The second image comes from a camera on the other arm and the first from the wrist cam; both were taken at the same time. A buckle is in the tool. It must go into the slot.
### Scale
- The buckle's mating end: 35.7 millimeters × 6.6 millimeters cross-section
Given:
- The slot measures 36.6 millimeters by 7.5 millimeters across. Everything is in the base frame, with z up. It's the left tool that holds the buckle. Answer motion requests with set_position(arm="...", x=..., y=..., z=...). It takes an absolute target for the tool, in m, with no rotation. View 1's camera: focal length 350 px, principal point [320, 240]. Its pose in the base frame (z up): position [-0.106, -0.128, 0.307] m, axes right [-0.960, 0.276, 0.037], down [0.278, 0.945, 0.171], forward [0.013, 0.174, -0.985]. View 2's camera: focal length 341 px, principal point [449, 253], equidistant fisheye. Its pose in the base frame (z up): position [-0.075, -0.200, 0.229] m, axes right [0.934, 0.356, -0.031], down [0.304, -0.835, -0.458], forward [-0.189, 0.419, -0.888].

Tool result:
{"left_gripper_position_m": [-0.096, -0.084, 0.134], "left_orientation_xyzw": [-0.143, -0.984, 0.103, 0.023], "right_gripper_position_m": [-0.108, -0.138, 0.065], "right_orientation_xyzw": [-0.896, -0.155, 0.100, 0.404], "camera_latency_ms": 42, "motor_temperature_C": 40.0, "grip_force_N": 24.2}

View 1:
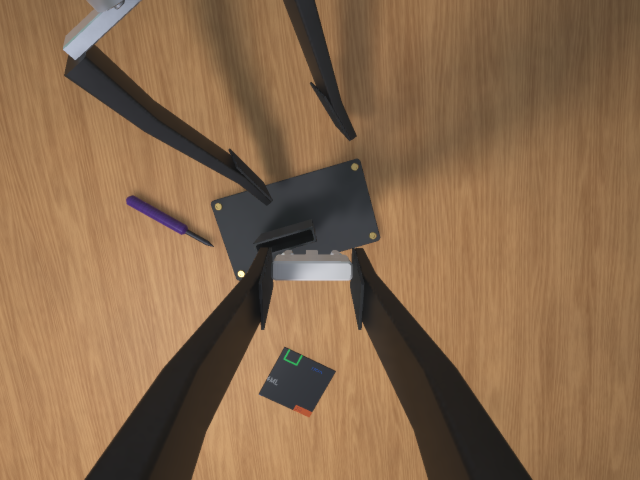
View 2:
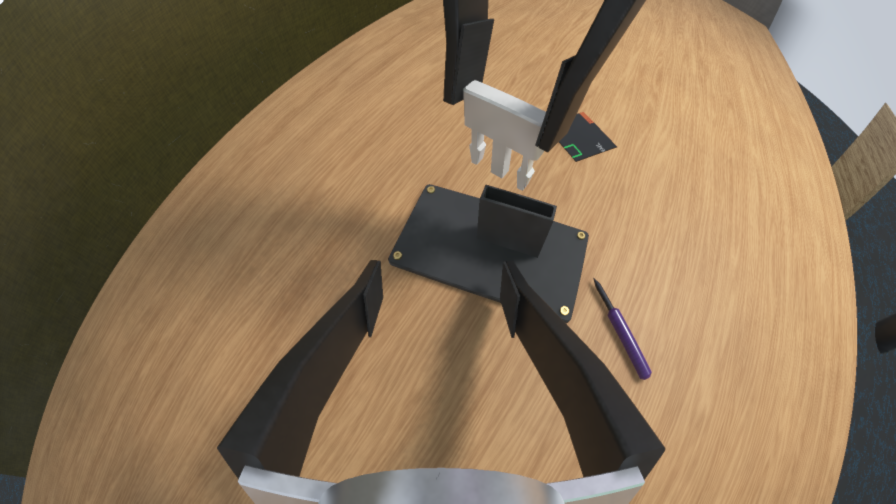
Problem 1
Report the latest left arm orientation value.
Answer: [-0.143, -0.984, 0.103, 0.023]

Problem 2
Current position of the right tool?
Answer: [-0.108, -0.138, 0.065]
